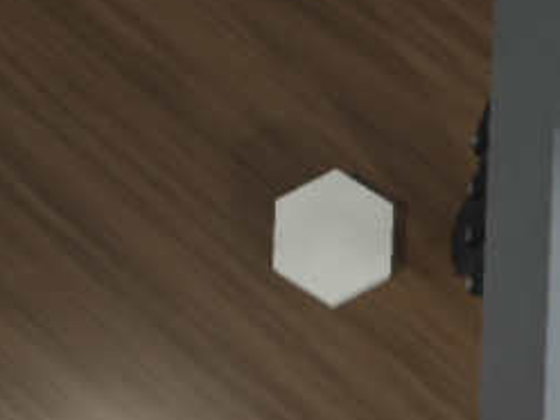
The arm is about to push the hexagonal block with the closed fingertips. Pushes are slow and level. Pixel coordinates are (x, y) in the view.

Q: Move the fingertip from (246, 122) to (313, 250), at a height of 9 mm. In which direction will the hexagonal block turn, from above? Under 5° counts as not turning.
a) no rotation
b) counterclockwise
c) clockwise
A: b
